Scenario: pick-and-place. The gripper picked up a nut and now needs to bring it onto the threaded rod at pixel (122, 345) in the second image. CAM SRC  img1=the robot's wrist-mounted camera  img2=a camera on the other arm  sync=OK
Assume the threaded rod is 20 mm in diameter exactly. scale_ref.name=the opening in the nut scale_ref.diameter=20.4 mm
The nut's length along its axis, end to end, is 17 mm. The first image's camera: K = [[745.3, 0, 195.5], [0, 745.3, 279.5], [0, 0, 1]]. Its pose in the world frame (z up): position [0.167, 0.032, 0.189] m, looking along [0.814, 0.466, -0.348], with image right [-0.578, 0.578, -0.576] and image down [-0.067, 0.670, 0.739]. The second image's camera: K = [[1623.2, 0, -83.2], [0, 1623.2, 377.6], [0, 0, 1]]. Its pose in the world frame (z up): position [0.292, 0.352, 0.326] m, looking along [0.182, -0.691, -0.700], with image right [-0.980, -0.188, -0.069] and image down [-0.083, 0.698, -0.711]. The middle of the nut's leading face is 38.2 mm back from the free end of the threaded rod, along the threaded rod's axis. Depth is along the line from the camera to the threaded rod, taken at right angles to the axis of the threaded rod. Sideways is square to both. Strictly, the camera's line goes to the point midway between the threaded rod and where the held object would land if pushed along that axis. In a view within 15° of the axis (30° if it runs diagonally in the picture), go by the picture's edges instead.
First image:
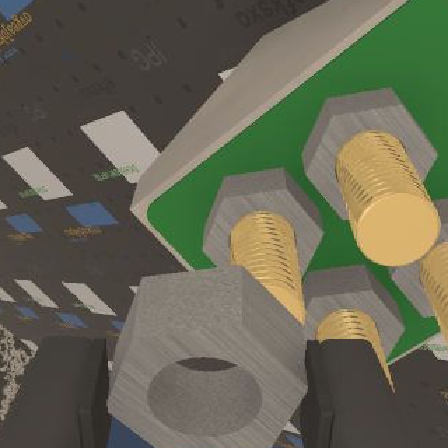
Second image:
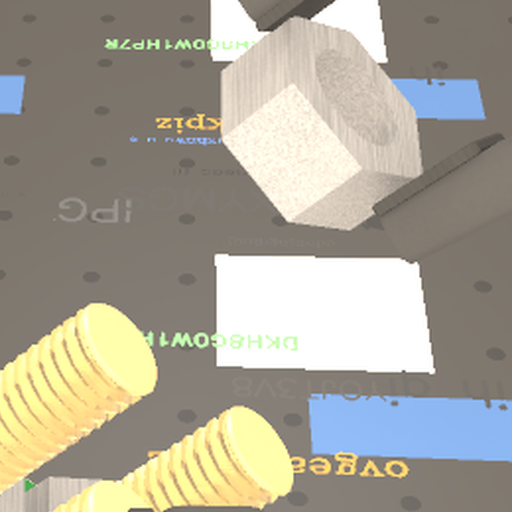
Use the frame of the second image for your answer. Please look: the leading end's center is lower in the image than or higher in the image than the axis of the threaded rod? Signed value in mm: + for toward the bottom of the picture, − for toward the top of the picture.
-11.1
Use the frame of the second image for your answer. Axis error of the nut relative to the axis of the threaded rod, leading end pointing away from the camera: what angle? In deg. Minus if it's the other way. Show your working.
If it were straight, the nut would be seen about 71° from end-on
It's seen about 63° from end-on
Its tail end leans 71 - 63 = 8° nearer to the camera, so its leading end points further from the camera
So: 8
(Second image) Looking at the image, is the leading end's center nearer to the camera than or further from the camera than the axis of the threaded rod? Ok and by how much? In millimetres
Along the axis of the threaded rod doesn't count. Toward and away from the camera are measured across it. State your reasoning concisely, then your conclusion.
The second image: leading end at (284, 151), threaded rod at (122, 345)
The first image: leading end at (207, 334), threaded rod at (266, 318)
Let g be the gap along the axis, d the offset away from the second image's camera, and s the offset downward in the second image
s ≈ -11.1 mm
In the second image it looks 44.0 mm out along the axis: 0.89 g + 0.46 d + 0.01 s = 44.0
In the first image it looks 2.5 mm out along the axis: 0.55 g - 0.84 d - 0.02 s = 2.5
Solving: g = 38.1 mm, d = 22.2 mm
So: Further, 22.2 mm
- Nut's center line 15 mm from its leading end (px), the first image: (204, 390)
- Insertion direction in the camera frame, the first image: [0.05, -0.50, 0.86]
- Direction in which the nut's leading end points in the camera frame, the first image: [0.04, -0.62, 0.79]
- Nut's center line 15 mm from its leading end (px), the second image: (348, 103)
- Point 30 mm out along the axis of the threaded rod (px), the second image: (249, 255)
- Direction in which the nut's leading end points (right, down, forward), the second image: [-0.59, 0.47, 0.66]
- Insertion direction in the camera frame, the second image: [-0.66, 0.51, 0.55]
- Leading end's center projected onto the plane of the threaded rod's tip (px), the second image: (130, 267)
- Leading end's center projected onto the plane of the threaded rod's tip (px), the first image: (213, 244)
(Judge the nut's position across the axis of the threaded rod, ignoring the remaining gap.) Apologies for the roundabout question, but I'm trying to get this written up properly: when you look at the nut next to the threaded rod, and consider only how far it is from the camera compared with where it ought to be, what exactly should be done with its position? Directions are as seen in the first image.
Move it farther from the camera
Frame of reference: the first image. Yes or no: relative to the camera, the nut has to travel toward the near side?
No
